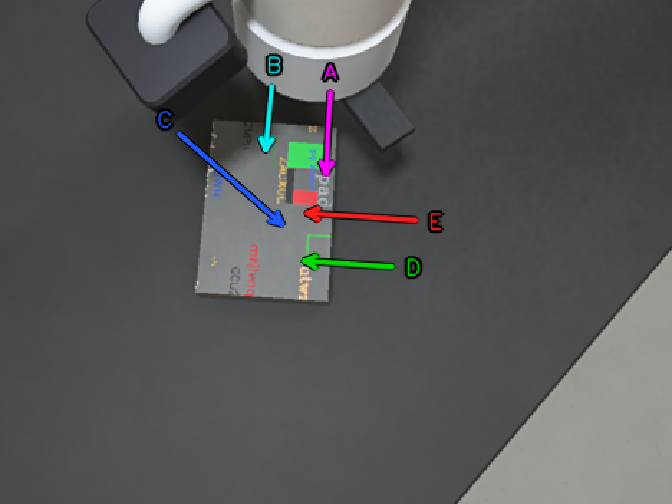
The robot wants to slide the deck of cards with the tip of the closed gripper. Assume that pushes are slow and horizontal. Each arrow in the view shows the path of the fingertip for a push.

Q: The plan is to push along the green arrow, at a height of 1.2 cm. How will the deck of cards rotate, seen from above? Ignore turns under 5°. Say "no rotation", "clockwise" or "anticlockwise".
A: clockwise
